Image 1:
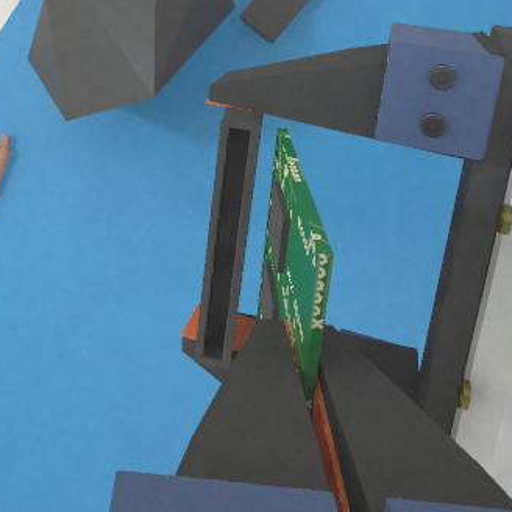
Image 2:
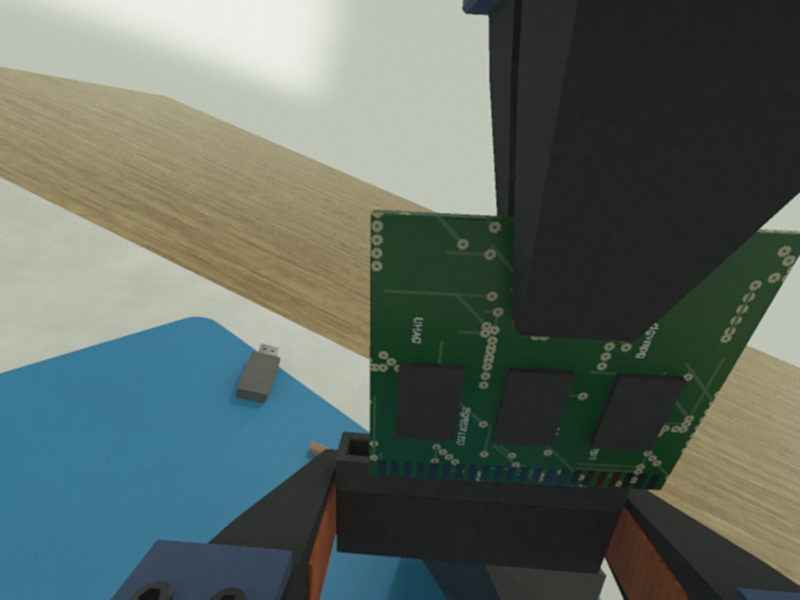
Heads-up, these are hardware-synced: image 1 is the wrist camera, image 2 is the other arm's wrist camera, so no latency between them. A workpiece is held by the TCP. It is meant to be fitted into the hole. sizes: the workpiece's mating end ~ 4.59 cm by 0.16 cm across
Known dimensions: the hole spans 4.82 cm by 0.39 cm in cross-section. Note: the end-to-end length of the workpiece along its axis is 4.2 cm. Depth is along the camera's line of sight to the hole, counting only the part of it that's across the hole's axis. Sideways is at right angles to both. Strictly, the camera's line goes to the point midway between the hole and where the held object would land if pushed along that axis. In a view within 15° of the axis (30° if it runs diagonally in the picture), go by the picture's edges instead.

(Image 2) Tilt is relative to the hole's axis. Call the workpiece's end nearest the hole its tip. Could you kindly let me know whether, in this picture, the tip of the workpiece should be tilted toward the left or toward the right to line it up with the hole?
The tip should be tilted toward the right.
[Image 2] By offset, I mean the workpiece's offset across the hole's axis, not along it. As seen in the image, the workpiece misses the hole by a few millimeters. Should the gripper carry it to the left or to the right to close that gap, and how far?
To the left, 5.9 mm
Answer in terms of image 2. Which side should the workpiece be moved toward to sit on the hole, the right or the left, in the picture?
left
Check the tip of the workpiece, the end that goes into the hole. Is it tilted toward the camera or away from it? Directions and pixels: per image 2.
Away from it
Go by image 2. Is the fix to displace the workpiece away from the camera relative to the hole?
Yes
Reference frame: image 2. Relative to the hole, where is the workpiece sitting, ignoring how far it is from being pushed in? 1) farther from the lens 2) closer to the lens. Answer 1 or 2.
2
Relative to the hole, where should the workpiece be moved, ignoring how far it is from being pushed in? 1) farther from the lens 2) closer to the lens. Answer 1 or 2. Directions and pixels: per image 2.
1
